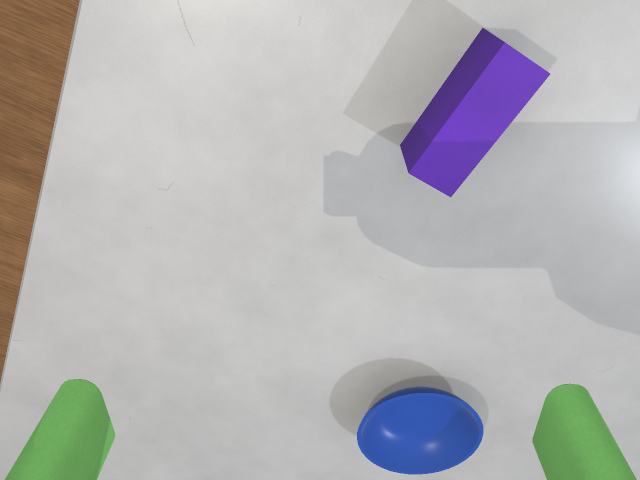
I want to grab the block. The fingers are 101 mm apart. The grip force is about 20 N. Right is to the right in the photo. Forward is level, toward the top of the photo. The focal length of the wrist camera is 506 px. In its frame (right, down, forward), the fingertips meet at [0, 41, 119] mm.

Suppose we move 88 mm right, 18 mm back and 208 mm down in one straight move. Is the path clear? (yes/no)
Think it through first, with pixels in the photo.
Path of the gripper's tip: [321, 413] to [474, 154]
Height above the table: 191 mm to -16 mm
After 210 mm, a finger hits the table at [380, 149].
Answer: no

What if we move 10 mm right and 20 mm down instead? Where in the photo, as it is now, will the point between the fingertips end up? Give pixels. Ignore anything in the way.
[359, 355]

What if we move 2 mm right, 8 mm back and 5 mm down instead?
[330, 419]

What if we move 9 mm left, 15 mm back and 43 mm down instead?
[295, 335]

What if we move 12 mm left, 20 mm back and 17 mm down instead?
[279, 413]

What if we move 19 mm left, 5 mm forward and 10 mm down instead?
[246, 365]

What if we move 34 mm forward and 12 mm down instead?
[322, 266]

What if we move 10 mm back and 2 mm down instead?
[321, 433]
